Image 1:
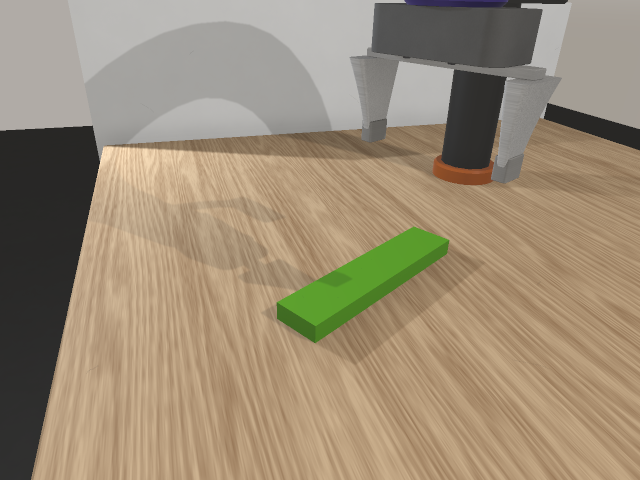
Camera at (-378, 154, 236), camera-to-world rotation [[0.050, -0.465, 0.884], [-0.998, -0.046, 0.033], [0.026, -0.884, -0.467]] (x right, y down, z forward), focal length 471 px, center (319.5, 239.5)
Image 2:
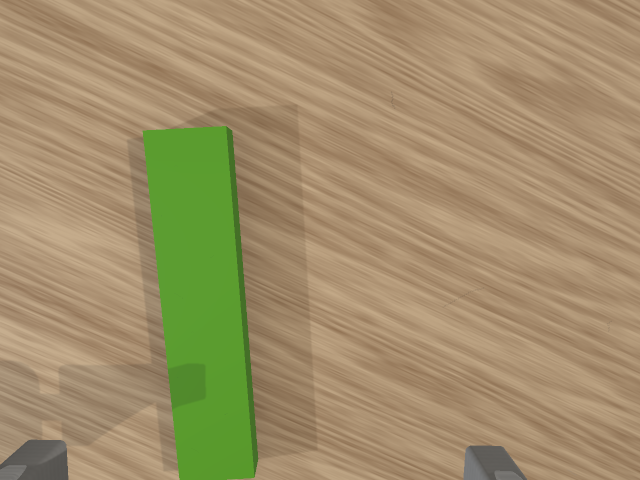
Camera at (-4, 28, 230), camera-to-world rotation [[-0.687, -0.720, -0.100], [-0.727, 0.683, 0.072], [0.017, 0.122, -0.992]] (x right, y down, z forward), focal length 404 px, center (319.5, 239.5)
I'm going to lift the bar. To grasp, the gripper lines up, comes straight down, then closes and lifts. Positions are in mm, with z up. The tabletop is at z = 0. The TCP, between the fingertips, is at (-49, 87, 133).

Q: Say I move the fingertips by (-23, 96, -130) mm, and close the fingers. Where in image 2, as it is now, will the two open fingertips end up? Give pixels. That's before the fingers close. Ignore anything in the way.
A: (118, 450) and (288, 452)

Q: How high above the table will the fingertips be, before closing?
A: 4 mm

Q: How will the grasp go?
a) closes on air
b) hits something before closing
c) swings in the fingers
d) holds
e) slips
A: d

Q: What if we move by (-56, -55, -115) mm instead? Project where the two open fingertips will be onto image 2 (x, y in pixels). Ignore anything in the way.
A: (342, 329) and (527, 332)

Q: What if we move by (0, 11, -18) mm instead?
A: (79, 455) and (414, 459)

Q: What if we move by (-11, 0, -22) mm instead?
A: (137, 447) and (459, 451)
